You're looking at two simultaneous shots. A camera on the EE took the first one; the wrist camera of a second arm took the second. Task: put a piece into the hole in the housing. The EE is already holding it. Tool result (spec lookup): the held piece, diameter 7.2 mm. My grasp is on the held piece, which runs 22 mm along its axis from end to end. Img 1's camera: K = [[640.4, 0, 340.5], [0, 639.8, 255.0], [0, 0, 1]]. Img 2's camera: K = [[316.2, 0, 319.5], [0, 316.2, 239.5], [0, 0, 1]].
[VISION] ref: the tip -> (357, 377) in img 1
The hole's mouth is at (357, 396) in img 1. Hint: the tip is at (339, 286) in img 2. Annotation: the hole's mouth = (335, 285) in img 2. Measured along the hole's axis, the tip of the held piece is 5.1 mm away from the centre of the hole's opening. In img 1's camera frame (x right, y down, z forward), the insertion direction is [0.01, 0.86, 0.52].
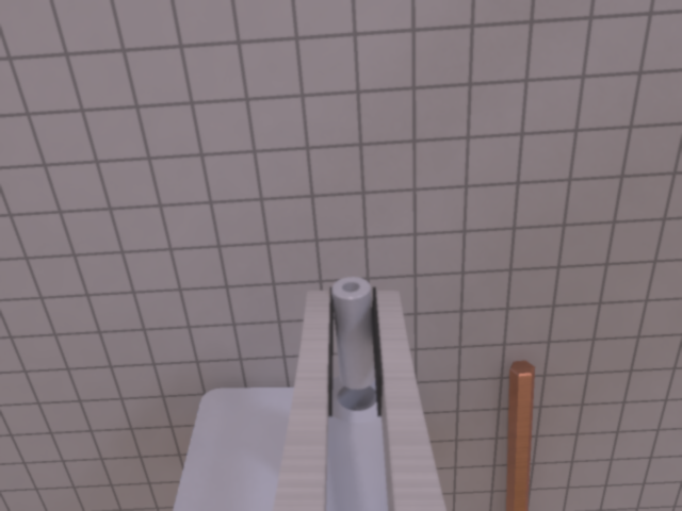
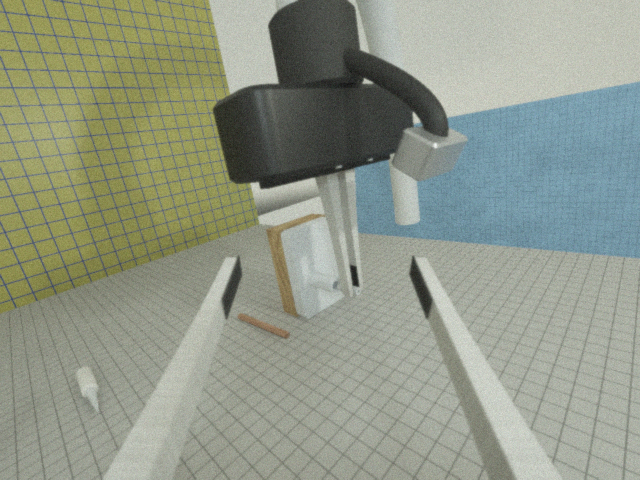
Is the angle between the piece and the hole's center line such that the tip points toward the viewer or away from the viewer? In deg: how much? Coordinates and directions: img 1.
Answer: 0 degrees
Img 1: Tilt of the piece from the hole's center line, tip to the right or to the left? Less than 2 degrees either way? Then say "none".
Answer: right
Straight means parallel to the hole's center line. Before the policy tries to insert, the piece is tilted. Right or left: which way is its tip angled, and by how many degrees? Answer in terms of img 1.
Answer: Right, 3 degrees
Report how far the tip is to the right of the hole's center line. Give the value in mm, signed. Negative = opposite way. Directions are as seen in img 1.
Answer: 0.0
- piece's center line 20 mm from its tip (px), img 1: (351, 296)
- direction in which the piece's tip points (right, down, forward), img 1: [0.07, 0.85, 0.52]
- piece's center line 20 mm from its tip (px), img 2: (356, 291)
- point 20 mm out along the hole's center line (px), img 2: (351, 290)
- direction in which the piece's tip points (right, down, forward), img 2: [-0.71, -0.09, 0.70]
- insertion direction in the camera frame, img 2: [-0.67, -0.10, 0.74]
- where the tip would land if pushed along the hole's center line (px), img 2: (335, 285)
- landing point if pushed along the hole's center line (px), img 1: (357, 395)
